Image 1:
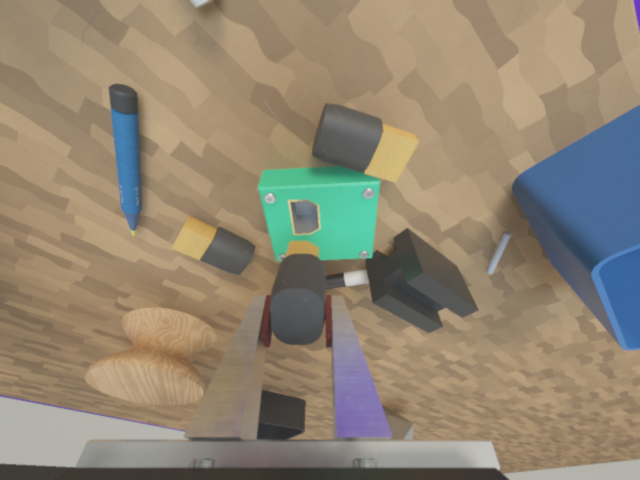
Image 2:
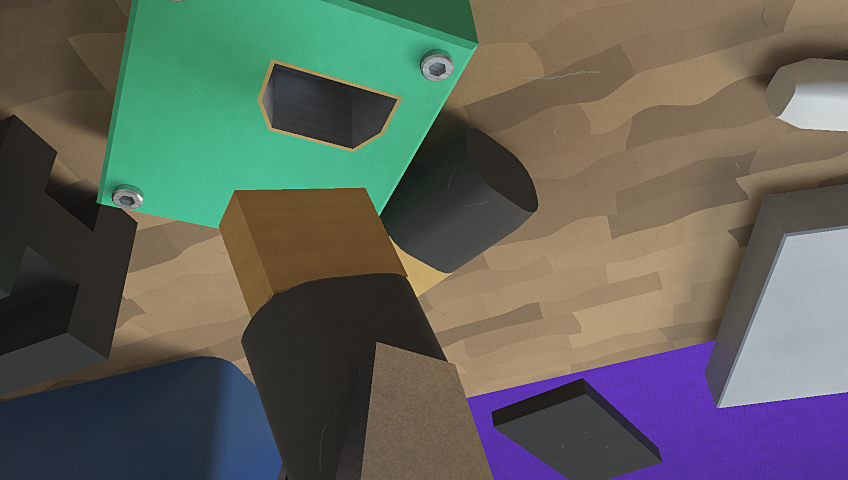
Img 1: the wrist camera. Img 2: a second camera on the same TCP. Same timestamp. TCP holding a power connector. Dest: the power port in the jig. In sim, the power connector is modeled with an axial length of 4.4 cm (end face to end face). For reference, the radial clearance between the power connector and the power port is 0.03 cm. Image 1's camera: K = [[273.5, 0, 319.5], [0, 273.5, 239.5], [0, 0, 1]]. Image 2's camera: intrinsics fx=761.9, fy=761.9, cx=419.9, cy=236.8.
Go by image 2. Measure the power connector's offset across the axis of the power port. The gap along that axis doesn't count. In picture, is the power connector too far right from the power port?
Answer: No

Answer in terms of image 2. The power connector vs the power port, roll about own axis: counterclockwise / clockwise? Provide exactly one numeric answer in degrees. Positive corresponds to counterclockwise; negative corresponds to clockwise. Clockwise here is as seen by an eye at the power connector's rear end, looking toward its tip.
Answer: -3

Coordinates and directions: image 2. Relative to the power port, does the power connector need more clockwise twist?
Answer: No.

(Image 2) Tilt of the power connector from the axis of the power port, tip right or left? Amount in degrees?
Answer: Left, 20 degrees

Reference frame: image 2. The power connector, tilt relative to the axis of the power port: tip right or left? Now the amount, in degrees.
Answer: Left, 20 degrees

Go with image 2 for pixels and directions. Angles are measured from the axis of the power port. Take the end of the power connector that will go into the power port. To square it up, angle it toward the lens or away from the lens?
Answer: Away from the lens

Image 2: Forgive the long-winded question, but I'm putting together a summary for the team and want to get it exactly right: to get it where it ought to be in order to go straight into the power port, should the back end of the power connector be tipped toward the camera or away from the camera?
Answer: Toward

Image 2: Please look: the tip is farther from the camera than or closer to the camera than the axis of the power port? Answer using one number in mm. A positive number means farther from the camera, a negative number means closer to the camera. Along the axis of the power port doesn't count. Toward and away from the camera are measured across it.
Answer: -1.3

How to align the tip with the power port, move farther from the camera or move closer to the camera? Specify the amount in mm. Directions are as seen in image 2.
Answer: Farther, 1.3 mm
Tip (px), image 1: (304, 261)
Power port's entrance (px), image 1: (305, 218)
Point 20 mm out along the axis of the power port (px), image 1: (303, 243)
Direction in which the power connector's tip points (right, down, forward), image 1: [0.01, -0.36, 0.93]
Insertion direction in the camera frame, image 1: [0.00, -0.68, 0.73]
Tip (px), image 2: (287, 216)
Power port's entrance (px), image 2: (325, 110)
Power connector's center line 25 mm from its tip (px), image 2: (345, 355)
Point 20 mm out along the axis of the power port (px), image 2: (324, 191)
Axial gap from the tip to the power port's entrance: 26.8 mm
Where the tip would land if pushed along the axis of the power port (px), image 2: (292, 103)
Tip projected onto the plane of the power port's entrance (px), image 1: (306, 226)
